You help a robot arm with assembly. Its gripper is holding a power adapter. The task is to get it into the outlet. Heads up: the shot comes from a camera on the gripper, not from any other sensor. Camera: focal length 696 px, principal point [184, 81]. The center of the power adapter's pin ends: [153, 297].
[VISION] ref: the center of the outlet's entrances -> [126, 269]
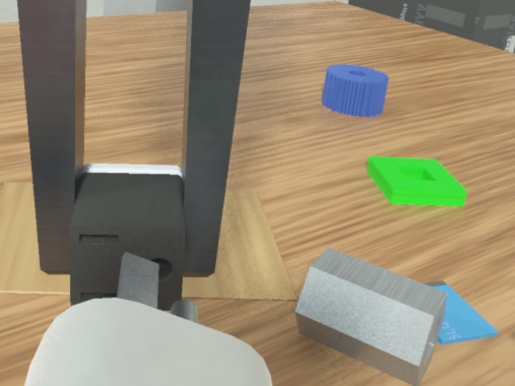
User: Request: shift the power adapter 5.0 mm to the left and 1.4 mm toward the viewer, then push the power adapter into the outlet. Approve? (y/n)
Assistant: No. Twist the power adapter 21 deg anticlockwise, as seen from its rear end. Then make that move, and slide it straight in.
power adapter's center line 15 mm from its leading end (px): [150, 359]
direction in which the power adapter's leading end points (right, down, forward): [-0.01, -0.35, 0.94]
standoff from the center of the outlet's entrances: 5.8 mm
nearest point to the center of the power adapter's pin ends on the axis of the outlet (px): [125, 290]
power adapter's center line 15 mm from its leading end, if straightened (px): [152, 360]
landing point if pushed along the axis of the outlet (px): [153, 276]
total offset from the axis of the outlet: 5.2 mm
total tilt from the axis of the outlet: 2 deg
